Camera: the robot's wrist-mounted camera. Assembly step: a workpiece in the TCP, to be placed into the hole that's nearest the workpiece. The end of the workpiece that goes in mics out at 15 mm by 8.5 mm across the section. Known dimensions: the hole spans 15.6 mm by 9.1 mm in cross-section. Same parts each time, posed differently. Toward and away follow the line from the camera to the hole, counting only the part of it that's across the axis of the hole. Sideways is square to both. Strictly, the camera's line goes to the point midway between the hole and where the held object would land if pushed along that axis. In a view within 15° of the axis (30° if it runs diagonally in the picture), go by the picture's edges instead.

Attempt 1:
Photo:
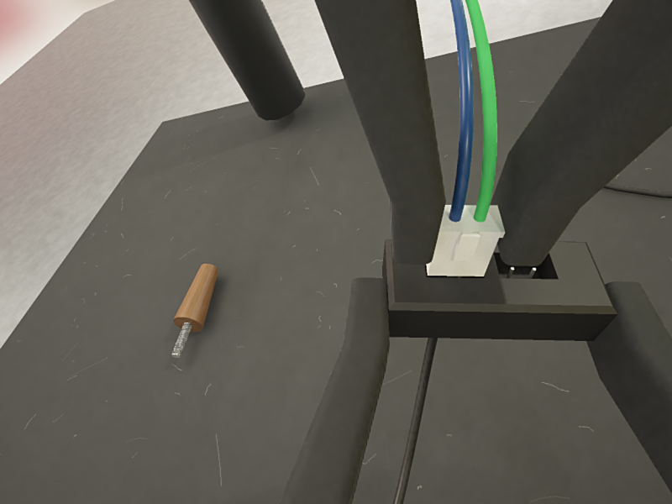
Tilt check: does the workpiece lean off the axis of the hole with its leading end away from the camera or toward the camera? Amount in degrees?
0.0°
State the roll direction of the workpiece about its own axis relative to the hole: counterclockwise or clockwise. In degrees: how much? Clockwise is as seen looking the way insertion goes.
0.0°
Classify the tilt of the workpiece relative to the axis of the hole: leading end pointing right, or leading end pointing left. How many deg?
0.0°
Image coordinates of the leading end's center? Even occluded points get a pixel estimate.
(453, 264)
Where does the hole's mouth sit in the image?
(453, 264)
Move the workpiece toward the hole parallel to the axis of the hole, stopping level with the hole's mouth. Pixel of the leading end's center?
(453, 264)
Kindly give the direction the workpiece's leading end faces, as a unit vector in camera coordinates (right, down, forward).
[0.02, 0.64, 0.77]

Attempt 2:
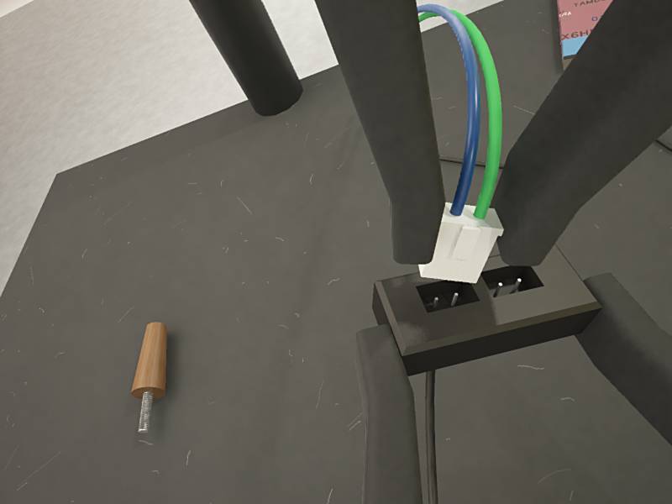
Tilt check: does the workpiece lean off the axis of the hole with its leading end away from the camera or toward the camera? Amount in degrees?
Toward, 14.1°
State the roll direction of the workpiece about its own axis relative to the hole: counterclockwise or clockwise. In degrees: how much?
Clockwise, 15.8°
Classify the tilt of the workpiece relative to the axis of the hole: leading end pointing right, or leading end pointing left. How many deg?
Left, 3.9°
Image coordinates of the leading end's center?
(445, 270)
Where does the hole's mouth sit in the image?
(447, 293)
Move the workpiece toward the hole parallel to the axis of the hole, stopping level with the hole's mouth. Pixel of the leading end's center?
(441, 285)
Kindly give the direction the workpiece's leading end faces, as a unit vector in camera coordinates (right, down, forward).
[-0.14, 0.78, 0.62]

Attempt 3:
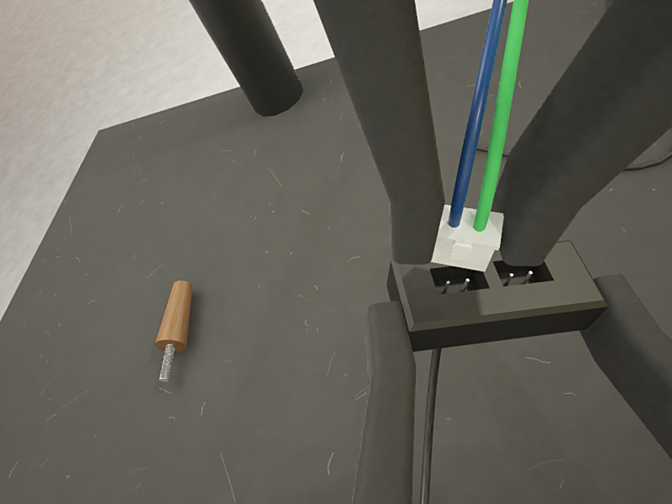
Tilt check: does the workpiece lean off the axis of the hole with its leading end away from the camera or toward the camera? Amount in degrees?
Away, 16.3°
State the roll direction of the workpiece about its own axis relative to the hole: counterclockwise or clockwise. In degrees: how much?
Clockwise, 23.5°
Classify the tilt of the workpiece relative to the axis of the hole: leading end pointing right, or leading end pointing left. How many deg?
Right, 2.0°
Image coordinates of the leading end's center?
(459, 253)
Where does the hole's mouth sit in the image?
(459, 278)
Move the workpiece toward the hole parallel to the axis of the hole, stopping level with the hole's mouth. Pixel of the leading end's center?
(452, 272)
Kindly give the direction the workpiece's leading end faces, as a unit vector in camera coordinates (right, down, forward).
[0.16, 0.39, 0.91]

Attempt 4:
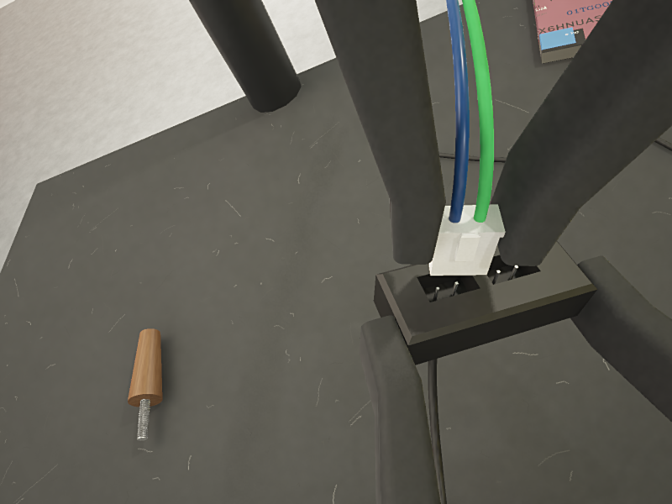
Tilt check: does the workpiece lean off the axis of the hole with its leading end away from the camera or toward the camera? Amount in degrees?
Away, 2.5°
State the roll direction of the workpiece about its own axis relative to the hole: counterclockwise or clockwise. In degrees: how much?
Clockwise, 18.9°
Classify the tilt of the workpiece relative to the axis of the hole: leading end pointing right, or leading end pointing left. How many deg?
Right, 2.0°
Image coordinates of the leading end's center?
(456, 263)
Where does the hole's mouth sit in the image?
(448, 282)
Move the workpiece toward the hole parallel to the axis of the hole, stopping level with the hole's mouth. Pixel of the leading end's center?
(451, 278)
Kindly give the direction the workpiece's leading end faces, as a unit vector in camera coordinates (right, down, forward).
[0.07, 0.62, 0.78]

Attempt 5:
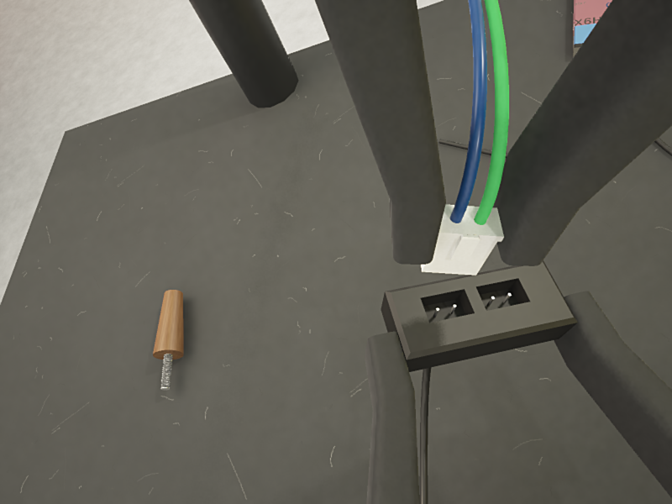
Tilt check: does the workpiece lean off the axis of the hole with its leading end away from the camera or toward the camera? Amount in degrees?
Toward, 3.3°
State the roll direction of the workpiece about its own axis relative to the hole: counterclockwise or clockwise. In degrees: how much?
Clockwise, 14.3°
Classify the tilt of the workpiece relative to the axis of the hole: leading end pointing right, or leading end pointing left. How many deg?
Left, 2.4°
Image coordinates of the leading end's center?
(446, 261)
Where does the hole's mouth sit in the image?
(447, 305)
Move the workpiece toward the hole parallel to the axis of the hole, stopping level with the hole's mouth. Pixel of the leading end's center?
(429, 303)
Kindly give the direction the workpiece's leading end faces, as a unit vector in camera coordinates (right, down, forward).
[-0.07, 0.57, 0.82]
